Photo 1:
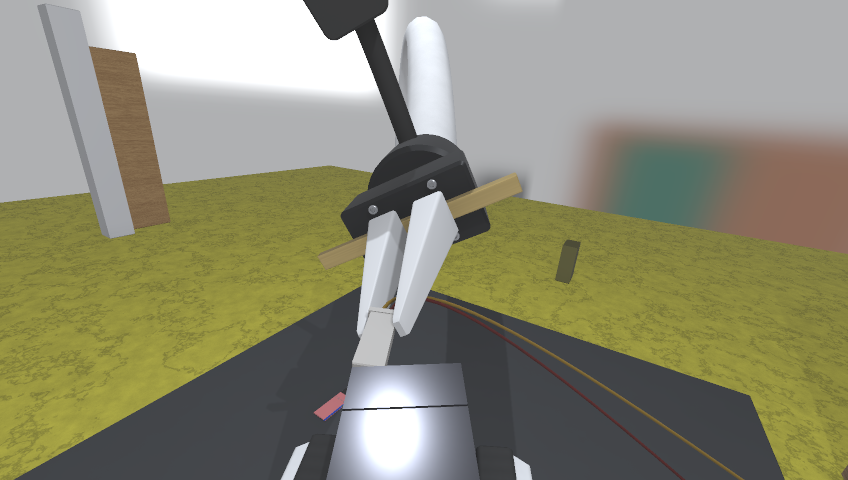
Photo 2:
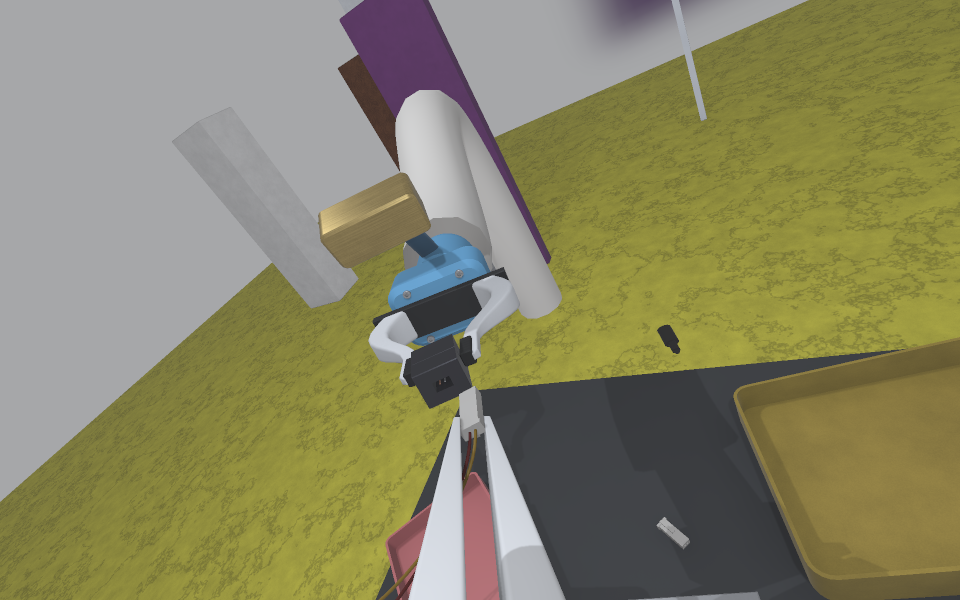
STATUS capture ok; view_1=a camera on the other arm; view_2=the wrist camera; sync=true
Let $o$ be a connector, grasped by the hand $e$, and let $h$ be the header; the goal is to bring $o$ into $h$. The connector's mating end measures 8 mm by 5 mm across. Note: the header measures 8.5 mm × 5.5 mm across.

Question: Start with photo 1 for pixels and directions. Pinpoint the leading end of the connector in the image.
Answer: (367, 373)
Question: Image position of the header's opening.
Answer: (408, 397)
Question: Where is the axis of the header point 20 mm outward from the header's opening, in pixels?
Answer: (410, 336)
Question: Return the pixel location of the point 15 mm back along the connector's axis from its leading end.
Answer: (379, 334)
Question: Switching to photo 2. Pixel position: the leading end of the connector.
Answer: (470, 393)
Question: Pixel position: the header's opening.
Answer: (442, 384)
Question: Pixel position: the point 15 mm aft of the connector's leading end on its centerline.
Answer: (471, 416)
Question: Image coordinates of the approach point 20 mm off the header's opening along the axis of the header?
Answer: (446, 411)
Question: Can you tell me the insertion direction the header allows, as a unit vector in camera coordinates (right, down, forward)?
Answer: [-0.15, -0.38, 0.91]
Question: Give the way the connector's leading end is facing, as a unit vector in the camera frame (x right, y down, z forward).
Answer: [-0.06, -0.42, 0.90]
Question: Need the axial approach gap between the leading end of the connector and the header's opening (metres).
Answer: 0.0107
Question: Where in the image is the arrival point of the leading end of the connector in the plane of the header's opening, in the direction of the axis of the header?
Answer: (467, 380)
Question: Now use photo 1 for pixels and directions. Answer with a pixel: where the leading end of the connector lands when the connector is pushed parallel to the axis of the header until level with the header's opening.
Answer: (361, 409)
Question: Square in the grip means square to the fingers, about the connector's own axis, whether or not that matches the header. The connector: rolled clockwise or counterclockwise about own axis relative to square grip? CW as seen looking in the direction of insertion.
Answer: Counterclockwise
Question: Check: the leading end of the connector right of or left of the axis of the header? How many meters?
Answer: 0.0100 m left
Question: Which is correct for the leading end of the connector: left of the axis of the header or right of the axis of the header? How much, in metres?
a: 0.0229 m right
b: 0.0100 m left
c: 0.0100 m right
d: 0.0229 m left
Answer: b
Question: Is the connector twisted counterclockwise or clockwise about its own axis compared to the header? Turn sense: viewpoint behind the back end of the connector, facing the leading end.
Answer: Counterclockwise
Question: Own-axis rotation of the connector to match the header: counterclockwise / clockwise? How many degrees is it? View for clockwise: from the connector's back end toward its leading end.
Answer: 8° clockwise
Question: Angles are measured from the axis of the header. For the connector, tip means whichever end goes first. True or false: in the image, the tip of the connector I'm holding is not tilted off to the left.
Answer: False
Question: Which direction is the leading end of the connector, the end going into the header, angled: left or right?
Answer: left
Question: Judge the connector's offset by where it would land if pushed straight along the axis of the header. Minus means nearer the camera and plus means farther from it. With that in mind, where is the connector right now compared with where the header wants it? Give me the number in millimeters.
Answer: +4.6 mm
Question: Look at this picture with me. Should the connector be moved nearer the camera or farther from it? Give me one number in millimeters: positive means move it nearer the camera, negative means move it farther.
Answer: +4.6 mm
